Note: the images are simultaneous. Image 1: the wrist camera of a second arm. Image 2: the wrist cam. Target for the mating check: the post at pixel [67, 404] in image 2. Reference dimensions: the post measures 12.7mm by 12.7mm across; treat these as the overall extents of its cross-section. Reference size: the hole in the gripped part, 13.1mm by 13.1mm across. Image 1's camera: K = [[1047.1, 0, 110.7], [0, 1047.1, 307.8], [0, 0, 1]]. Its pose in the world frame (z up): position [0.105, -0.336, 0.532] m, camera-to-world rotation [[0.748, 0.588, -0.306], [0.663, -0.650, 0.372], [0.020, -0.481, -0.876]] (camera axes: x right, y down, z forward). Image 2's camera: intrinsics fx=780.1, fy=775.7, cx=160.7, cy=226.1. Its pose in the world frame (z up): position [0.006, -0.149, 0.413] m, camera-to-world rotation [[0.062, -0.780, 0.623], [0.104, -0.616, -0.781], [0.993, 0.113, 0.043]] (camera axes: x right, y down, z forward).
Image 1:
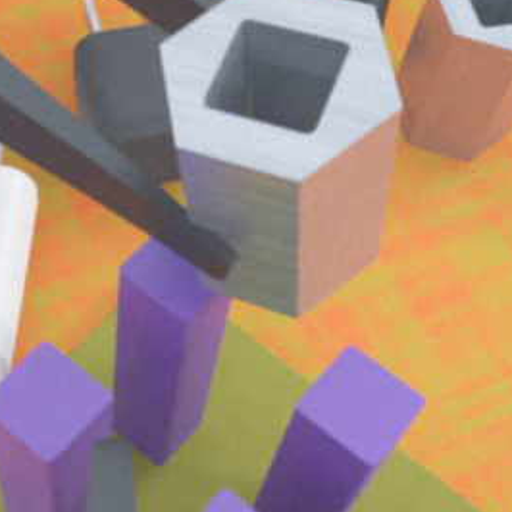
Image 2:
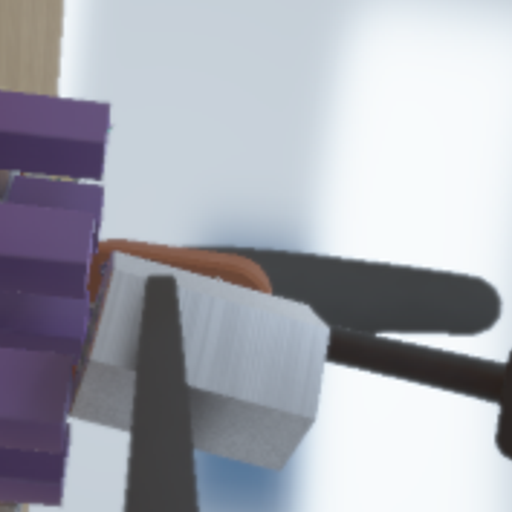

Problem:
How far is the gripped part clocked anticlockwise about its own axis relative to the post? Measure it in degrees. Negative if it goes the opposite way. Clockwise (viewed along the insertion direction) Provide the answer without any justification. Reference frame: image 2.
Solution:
17
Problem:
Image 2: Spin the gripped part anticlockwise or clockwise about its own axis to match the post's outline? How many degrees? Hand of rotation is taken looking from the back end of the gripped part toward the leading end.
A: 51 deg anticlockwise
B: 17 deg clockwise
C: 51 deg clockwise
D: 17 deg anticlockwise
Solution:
B
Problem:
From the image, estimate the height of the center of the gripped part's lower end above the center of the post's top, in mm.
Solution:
2.6
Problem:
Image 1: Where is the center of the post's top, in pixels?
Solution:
(179, 267)
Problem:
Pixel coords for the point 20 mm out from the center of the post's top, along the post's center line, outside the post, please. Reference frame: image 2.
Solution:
(185, 416)
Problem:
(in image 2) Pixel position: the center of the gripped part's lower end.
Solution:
(90, 329)
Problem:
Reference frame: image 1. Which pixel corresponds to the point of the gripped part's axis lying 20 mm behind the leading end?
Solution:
(277, 150)
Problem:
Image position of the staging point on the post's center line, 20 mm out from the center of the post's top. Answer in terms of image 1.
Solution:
(192, 184)
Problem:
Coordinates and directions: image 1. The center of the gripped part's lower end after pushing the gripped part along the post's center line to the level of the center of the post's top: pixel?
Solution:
(276, 240)
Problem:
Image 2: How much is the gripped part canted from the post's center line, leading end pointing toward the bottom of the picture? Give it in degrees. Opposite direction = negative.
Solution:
-9
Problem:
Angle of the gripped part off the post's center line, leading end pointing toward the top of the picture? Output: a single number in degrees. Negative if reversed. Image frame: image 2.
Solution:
9
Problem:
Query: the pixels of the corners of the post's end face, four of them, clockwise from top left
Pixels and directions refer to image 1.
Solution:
(116, 270), (174, 214), (243, 264), (185, 323)
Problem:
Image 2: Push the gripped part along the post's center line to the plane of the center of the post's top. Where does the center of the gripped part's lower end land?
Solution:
(74, 328)
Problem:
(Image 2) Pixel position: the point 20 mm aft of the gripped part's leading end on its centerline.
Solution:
(208, 361)
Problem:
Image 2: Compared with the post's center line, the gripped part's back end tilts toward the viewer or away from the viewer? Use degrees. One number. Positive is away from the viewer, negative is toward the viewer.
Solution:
5
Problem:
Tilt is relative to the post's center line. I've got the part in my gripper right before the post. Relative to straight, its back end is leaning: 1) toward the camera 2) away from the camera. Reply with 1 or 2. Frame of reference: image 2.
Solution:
2
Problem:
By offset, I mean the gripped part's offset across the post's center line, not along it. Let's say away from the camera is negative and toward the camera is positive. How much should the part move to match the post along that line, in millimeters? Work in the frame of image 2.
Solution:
-7.9 mm
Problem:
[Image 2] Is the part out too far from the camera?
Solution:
No
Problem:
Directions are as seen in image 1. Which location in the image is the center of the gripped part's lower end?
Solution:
(279, 230)
